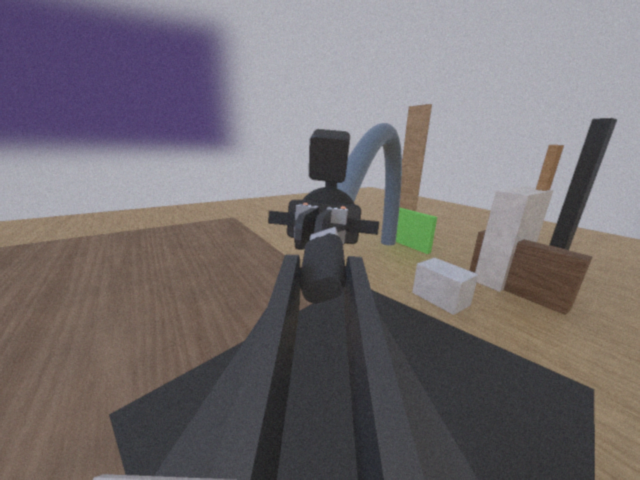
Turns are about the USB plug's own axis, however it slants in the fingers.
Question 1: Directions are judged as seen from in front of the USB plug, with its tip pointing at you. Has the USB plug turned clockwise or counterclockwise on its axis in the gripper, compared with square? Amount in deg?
Clockwise, 21°
